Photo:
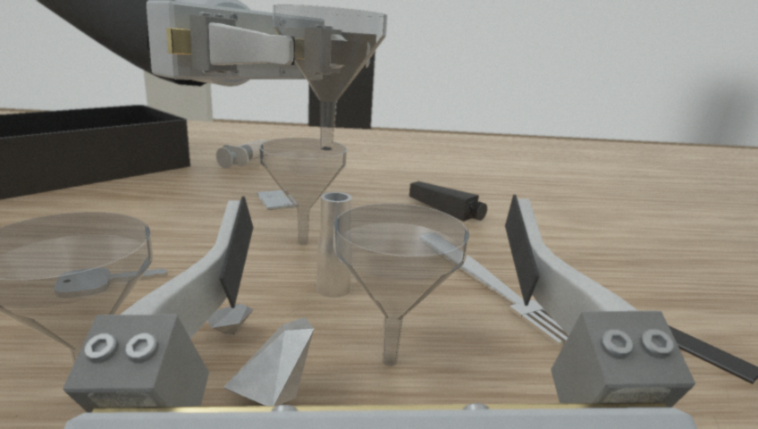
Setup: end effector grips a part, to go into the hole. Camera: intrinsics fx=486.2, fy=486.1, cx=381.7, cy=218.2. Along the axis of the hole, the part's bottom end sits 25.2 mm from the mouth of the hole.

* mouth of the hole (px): (336, 196)
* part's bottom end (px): (326, 149)
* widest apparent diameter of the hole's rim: 24 px
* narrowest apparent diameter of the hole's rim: 8 px
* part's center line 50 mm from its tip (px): (329, 54)
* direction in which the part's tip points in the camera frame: [-0.07, 0.94, 0.33]
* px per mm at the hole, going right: 1.8
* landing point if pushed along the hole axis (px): (325, 192)
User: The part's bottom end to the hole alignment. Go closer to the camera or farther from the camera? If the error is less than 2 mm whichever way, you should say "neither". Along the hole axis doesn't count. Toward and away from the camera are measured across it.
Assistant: closer
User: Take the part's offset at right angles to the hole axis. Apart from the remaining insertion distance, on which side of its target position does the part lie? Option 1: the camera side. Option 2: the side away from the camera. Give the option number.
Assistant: 2
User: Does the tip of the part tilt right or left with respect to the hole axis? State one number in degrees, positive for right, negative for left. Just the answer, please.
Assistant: -1
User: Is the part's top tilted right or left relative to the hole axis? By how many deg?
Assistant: right, 1°
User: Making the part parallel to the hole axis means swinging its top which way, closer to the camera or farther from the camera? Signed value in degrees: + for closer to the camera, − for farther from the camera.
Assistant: 2
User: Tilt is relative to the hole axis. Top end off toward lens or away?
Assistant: away
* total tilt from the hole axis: 2°
